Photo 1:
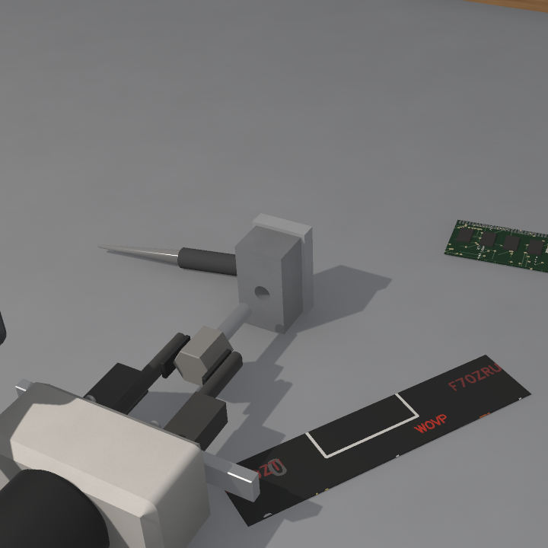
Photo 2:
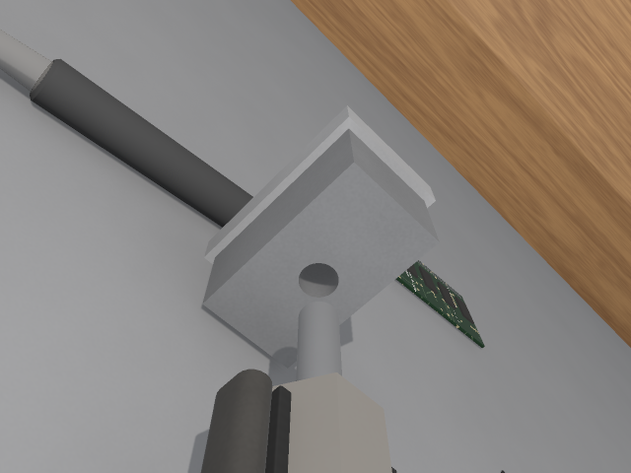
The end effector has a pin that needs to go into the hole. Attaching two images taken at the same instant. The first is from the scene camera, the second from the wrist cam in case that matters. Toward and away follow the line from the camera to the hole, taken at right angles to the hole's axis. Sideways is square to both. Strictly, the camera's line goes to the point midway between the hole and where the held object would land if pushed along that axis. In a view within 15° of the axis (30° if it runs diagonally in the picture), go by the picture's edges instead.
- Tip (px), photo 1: [245, 308]
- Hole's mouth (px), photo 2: [318, 280]
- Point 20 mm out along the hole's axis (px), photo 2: [319, 332]
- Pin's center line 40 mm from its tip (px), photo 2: [320, 469]
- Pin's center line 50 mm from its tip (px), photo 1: [192, 368]
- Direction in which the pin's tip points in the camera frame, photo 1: [0.48, -0.53, 0.70]
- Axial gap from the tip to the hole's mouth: 16 mm
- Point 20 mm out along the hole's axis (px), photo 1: [242, 314]
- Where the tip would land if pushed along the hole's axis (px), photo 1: [260, 292]
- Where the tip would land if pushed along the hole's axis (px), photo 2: [318, 277]
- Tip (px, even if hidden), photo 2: [318, 316]
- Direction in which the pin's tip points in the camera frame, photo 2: [0.00, -0.47, 0.88]
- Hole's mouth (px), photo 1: [262, 293]
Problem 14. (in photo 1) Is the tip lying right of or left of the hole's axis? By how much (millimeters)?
Left, 1 mm
